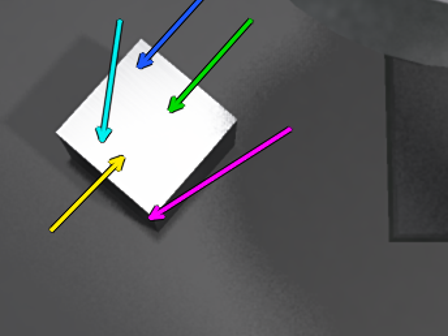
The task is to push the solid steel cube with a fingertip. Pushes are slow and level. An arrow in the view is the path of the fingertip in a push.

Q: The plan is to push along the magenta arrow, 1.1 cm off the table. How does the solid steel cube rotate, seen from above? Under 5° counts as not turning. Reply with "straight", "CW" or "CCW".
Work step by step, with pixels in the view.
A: The push goes from (289, 129) to (151, 217).
In the view, it goes mostly left.
The center of mass is at (149, 139). Projected to the push's height, it's at (151, 144).
The push's line passes below the center of mass.
Pushing left, below the center of mass, turns it clockwise.
Answer: CW
